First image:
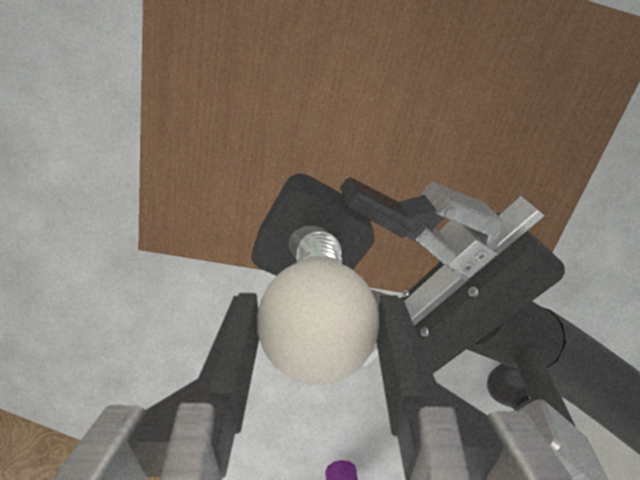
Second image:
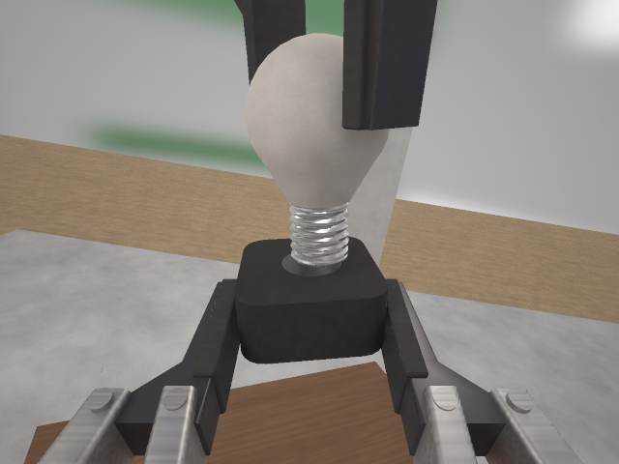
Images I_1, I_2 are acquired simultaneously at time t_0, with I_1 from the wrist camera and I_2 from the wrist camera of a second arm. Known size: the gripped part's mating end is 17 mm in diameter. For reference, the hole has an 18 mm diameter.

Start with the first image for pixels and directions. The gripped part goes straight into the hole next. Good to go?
Not yet. Move the gripped part 3.3 mm left and 0.7 mm farther from the camera. Then push it straight in.
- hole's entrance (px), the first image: x=311, y=245
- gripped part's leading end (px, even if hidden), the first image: x=319, y=248
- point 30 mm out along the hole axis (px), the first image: x=308, y=295
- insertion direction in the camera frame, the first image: [0.01, -0.53, 0.85]
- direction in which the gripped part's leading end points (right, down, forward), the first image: [0.01, -0.53, 0.85]
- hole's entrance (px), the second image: x=311, y=261
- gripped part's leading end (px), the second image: x=319, y=255
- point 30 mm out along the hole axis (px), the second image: x=309, y=162
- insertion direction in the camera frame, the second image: [0.02, 0.93, 0.37]
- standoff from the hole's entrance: 3.3 mm
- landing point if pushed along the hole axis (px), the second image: x=319, y=265
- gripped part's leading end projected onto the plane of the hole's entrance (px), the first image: x=319, y=244
